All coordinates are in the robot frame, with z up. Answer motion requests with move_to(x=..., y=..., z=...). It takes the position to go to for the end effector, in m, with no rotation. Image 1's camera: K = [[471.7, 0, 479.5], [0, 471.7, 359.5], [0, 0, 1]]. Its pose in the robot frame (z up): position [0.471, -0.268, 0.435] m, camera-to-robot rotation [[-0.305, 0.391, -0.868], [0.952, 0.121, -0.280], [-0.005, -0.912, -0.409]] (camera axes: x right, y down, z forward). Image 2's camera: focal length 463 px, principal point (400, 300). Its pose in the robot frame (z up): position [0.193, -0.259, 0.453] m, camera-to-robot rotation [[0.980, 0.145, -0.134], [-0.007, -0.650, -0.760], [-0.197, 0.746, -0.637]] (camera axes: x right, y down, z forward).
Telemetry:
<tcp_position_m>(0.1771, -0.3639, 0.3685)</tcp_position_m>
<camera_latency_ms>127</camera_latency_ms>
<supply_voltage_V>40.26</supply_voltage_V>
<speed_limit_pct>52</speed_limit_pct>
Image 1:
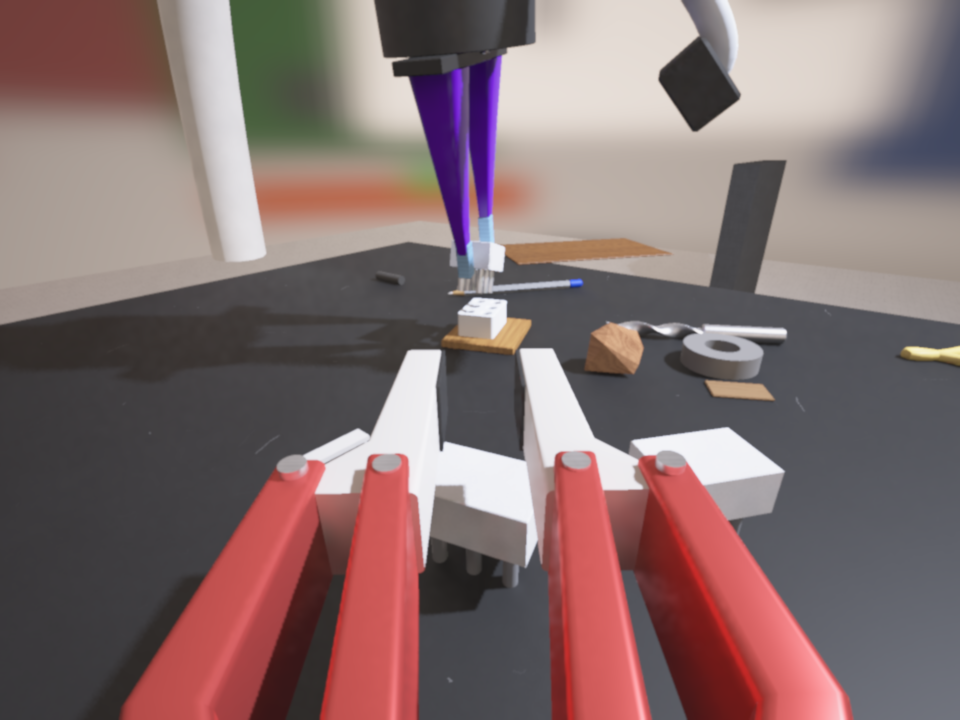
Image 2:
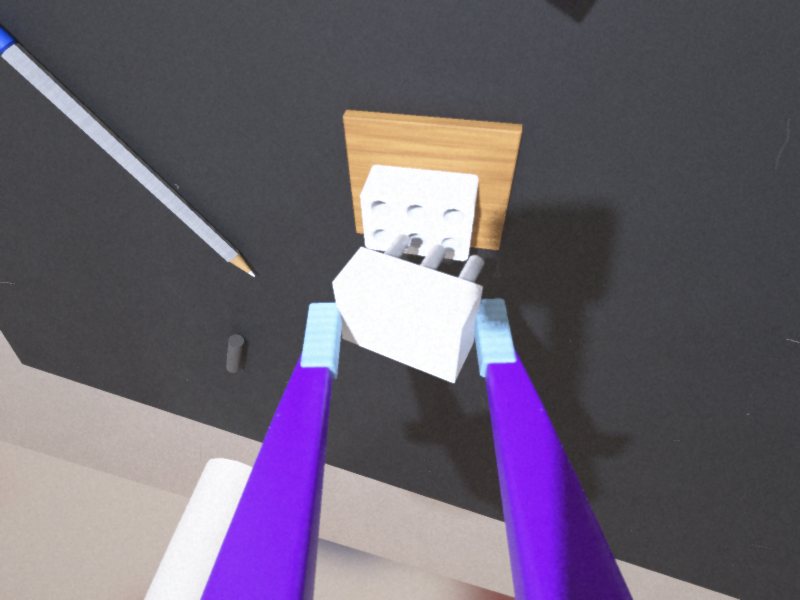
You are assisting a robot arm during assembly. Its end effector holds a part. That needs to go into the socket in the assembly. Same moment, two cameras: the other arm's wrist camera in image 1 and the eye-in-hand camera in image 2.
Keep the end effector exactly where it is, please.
move_to(x=0.1771, y=-0.3639, z=0.3685)
